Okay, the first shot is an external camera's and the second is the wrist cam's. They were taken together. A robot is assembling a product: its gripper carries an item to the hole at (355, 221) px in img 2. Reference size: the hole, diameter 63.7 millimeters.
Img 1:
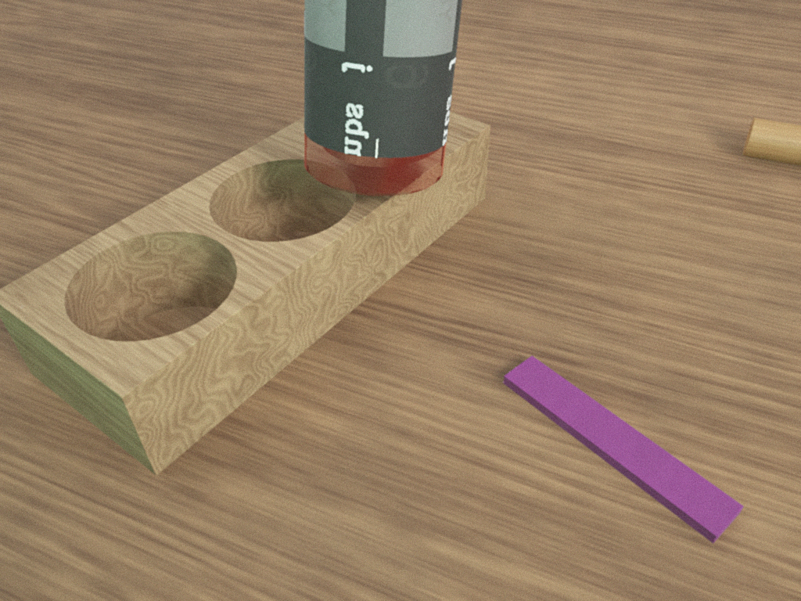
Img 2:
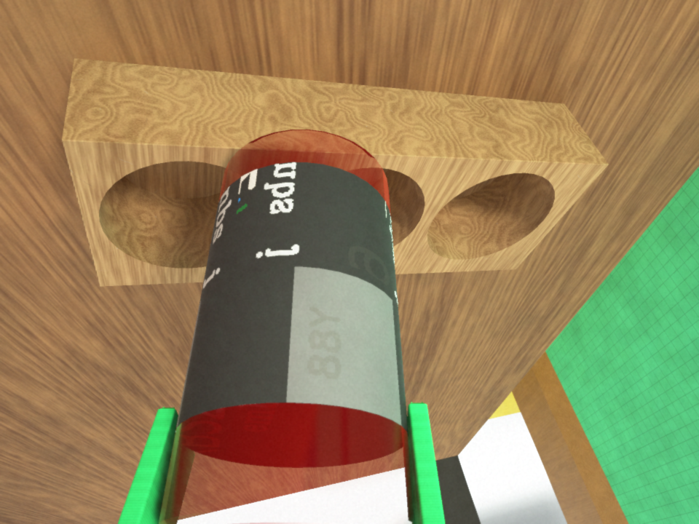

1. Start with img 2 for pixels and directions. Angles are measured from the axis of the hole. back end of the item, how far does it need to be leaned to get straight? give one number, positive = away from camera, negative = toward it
+3°
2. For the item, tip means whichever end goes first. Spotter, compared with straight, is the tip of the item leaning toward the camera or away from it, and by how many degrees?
Away from the camera, 3°
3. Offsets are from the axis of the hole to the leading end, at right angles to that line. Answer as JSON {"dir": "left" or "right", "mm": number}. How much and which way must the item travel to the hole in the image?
{"dir": "right", "mm": 15.7}
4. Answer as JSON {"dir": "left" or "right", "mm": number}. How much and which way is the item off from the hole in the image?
{"dir": "left", "mm": 15.7}
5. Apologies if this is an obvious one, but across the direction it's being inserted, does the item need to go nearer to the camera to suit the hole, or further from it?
further
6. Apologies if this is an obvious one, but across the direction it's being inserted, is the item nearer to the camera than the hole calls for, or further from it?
nearer
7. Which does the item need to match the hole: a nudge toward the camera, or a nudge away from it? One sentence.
It needs a nudge away from the camera.
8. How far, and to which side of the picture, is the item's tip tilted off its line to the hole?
12° to the right
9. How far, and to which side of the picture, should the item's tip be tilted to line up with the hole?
12° to the left
